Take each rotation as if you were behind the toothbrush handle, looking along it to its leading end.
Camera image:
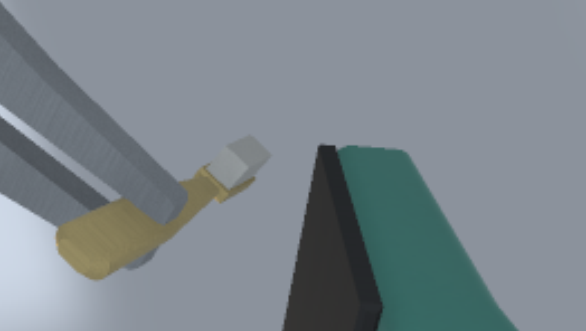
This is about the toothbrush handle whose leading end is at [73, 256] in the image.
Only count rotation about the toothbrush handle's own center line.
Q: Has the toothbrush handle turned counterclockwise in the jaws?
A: yes
